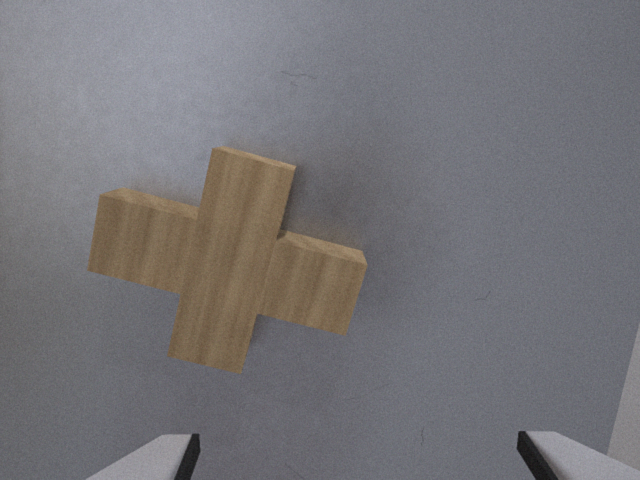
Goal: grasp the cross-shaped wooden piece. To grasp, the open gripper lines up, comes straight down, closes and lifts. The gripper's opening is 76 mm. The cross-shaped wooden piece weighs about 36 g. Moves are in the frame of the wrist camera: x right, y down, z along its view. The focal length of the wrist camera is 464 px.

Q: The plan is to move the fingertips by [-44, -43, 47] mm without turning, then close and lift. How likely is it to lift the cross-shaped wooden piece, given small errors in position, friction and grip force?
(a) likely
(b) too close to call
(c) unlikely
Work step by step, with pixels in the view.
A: Open fingertips: [107, 255] and [330, 254]
Their height above the table: 7 mm
Way in: a finger hits the cross-shaped wooden piece at [335, 257].
Answer: c
